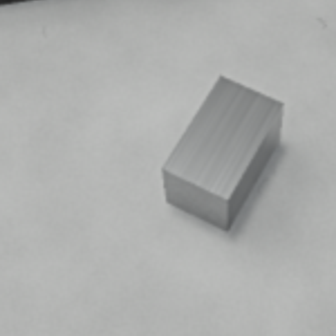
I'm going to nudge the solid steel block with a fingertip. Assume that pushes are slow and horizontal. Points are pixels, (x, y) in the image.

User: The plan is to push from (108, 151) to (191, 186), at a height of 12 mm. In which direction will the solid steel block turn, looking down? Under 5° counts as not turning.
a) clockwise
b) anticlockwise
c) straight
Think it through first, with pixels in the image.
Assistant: In the image, it goes mostly right.
The center of mass is at (224, 153).
The push's line passes below the center of mass.
Pushing right, below the center of mass, turns it counterclockwise.
Answer: b
